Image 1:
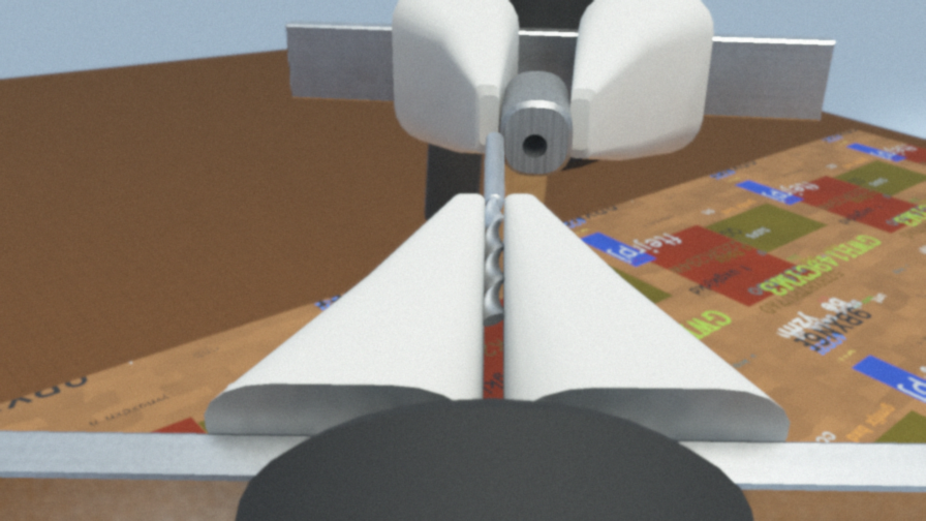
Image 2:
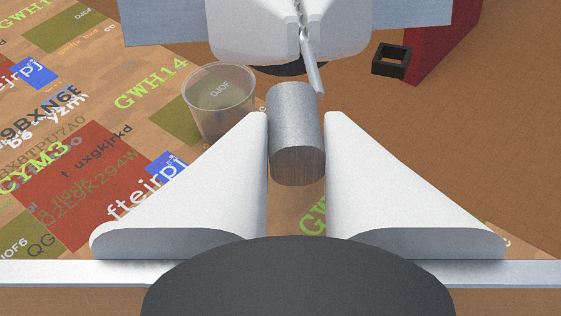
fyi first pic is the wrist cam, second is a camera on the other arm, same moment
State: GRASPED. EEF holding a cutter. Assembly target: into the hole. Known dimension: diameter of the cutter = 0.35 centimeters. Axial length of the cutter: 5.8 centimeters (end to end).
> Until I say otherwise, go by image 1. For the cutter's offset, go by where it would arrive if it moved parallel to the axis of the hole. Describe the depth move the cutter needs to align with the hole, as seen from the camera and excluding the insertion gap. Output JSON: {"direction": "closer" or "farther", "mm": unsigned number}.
{"direction": "farther", "mm": 1.2}

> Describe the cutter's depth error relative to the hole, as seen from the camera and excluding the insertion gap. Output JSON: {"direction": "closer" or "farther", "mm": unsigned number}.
{"direction": "closer", "mm": 1.2}

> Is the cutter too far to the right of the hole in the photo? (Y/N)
N

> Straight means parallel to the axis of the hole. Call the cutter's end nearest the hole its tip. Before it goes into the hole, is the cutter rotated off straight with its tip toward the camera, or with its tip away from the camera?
It's rotated with its tip toward the camera.

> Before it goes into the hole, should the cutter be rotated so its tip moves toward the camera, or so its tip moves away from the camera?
It should be rotated so its tip moves away from the camera.

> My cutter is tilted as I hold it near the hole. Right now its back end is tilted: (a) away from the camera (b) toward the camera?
a

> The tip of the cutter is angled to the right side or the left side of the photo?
It is angled to the left side.

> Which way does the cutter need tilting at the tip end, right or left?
Right

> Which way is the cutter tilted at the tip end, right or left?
Left
